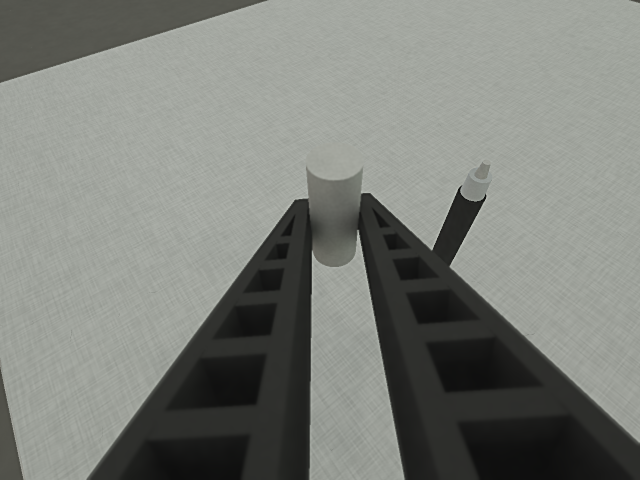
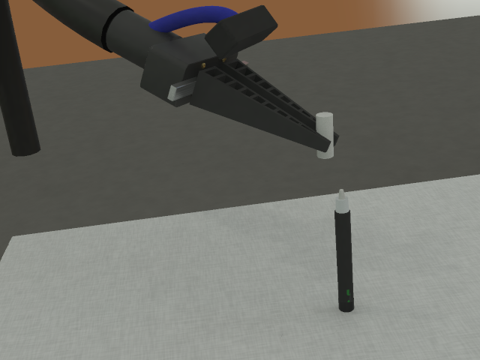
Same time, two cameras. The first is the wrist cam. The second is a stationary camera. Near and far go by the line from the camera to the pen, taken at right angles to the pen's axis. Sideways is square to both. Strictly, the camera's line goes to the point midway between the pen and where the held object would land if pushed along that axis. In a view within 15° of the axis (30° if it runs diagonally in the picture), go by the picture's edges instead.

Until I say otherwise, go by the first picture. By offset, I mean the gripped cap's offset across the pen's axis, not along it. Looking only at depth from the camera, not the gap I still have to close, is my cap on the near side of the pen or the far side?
It's on the near side.
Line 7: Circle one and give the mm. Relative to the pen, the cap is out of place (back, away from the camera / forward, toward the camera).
Forward, toward the camera, 58.9 mm
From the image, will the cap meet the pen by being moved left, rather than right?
No
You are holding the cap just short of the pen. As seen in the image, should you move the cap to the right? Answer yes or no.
Yes
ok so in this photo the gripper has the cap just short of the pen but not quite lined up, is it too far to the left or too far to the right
too far to the left
